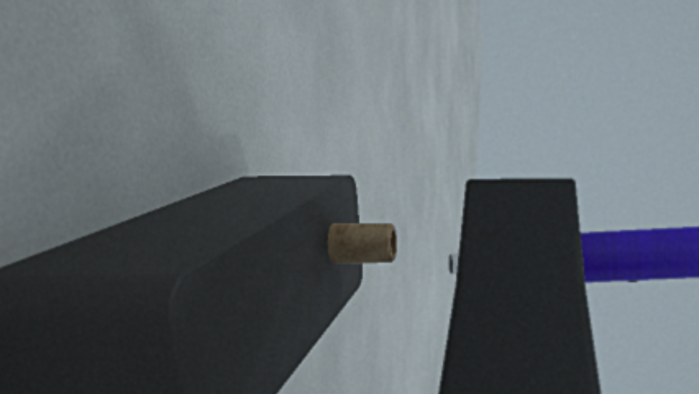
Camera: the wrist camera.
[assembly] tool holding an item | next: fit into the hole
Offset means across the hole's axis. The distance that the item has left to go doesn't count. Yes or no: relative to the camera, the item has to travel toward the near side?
Yes
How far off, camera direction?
5 mm too far from the camera.
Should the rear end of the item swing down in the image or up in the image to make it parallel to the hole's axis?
Down
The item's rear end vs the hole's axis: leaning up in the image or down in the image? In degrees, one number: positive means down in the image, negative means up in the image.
-2
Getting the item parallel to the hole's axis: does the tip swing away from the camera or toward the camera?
Toward
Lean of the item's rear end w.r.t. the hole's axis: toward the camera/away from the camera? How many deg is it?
Toward, 6 degrees
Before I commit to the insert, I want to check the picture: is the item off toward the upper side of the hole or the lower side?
It's off toward the lower side in the picture.
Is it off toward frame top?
No
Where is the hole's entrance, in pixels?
x=393, y=242
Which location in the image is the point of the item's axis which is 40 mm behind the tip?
x=670, y=253
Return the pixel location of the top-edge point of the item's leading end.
x=450, y=253
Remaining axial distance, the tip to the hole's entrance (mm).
10 mm
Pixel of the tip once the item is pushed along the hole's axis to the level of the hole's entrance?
x=398, y=264
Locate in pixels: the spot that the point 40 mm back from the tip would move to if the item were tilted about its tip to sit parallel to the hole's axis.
x=666, y=261
